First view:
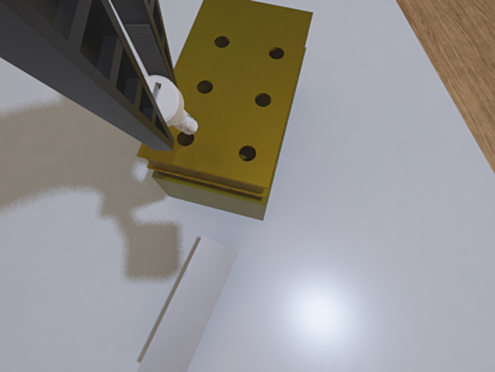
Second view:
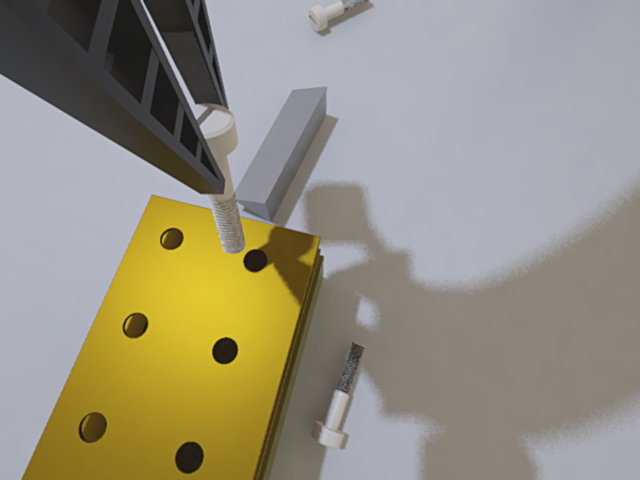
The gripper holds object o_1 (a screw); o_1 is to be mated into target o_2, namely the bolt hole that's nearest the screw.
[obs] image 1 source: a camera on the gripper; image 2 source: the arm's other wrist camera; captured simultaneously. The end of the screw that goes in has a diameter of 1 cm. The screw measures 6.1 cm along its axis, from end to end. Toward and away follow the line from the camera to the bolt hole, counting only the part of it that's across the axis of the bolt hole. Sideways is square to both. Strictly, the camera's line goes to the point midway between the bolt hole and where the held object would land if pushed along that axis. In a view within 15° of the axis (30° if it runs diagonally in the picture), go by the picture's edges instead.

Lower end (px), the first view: (189, 126)
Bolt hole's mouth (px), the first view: (185, 138)
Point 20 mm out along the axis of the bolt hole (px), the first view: (178, 122)
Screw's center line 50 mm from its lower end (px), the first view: (163, 106)
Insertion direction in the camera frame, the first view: [0.00, 0.33, 0.95]
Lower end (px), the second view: (234, 245)
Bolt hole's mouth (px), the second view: (255, 260)
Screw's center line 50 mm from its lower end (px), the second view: (209, 148)
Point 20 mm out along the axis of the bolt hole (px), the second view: (247, 247)
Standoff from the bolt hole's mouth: 18 mm
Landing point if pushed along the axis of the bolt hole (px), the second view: (242, 257)
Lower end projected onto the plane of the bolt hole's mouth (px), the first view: (194, 140)
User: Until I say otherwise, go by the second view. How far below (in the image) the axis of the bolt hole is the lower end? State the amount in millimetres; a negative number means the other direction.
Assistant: -1
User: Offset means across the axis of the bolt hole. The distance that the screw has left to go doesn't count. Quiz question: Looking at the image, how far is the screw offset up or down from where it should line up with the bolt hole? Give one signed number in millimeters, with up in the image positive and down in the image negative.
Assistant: +1 mm
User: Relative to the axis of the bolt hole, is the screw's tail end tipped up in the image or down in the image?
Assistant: Up
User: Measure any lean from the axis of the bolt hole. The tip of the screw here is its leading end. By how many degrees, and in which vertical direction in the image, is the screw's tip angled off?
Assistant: 21° down
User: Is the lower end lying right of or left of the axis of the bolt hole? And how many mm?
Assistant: Left, 6 mm
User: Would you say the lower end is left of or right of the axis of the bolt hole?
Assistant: Left
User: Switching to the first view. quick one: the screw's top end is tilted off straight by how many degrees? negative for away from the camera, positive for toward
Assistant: +19°
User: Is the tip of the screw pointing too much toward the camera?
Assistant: No
